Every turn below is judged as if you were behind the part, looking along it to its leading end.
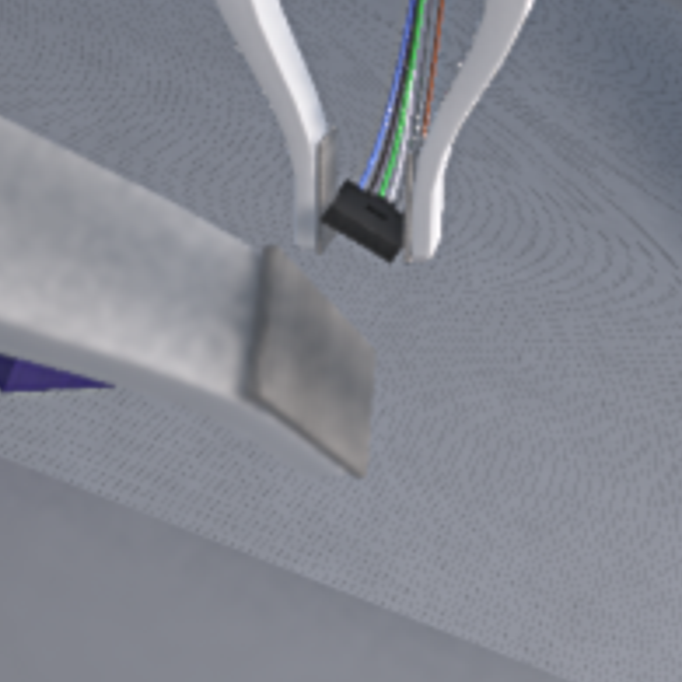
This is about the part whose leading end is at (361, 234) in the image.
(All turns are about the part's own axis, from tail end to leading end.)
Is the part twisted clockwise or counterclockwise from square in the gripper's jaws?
Counterclockwise
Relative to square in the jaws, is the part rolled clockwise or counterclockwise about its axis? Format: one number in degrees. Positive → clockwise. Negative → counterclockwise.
-29.2
